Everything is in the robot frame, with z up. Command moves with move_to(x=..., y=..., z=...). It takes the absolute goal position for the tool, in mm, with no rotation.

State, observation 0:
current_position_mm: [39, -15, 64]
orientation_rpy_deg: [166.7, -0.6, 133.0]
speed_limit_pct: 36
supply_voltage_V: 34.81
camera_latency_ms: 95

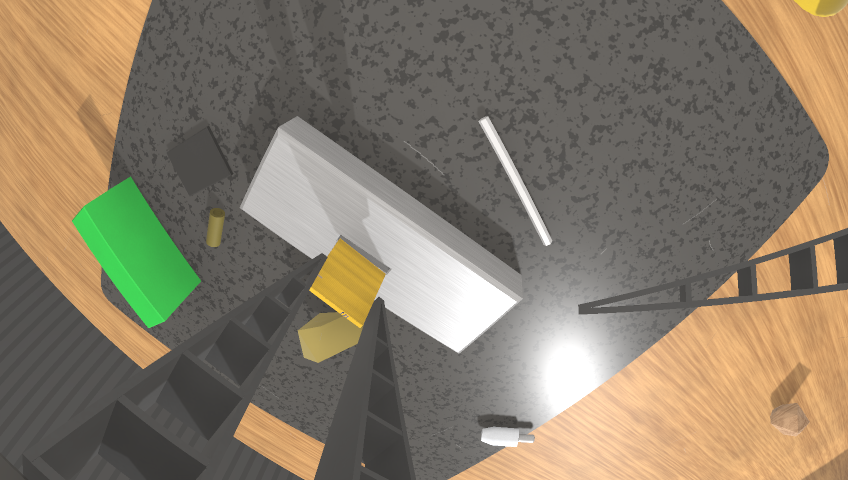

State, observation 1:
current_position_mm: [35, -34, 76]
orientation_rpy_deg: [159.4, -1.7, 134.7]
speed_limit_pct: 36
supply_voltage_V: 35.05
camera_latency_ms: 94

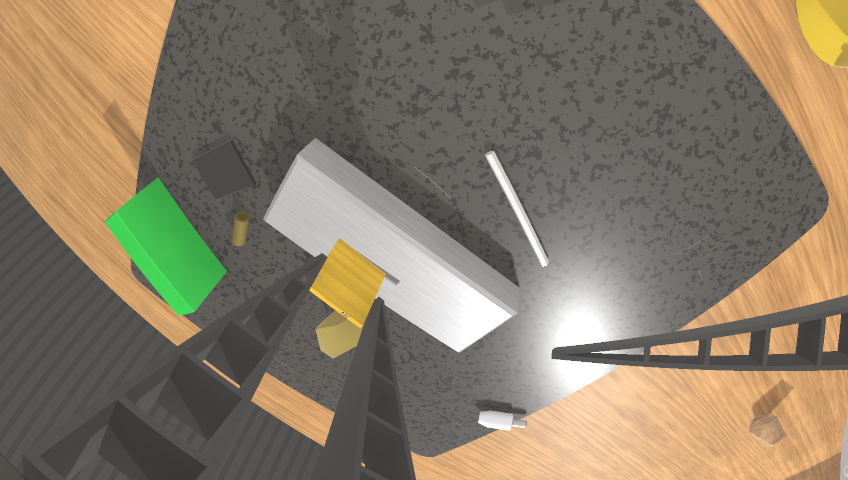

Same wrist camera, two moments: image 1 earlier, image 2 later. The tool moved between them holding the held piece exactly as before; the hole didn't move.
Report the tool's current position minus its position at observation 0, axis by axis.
[-4, -19, 12]

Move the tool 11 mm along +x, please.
move_to(x=46, y=-34, z=76)
